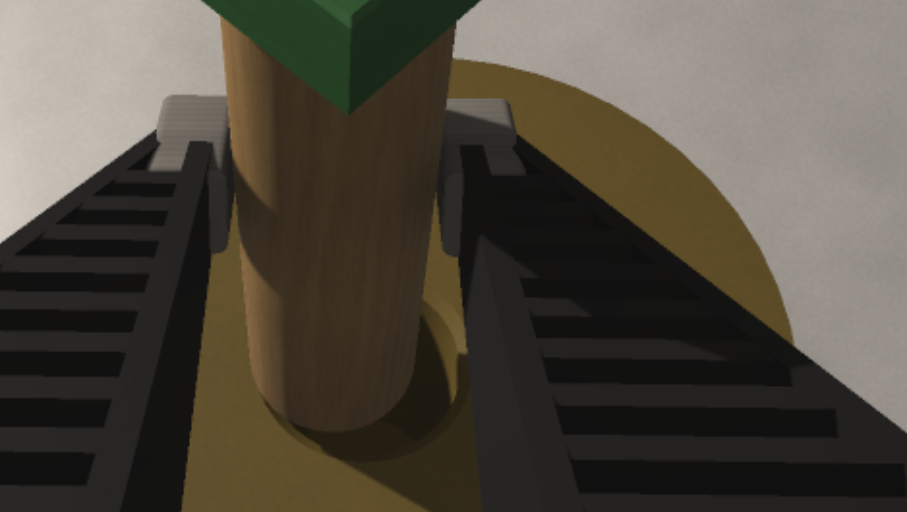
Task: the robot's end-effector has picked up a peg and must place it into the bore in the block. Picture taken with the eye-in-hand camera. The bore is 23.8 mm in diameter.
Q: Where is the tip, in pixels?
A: (332, 353)
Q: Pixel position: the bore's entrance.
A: (363, 358)
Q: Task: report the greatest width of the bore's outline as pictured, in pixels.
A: 194 px
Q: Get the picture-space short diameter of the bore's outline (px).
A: 175 px
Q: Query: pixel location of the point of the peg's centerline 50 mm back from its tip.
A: (336, 120)
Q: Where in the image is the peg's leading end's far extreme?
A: (335, 280)
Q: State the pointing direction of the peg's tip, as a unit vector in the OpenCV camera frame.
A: [0.00, 0.59, 0.81]
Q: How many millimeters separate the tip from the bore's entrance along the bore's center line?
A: 3.8 mm
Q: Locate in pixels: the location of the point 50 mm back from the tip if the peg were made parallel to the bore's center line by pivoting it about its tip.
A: (335, 104)
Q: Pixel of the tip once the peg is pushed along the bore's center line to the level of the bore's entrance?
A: (332, 367)
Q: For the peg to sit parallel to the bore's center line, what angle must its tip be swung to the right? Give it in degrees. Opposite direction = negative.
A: 0
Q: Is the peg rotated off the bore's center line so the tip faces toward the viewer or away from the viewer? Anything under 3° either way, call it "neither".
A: neither
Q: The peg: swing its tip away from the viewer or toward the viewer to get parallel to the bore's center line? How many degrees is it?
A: toward, 2°
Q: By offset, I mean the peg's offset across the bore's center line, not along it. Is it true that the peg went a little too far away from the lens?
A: No
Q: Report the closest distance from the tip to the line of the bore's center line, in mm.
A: 4.1 mm
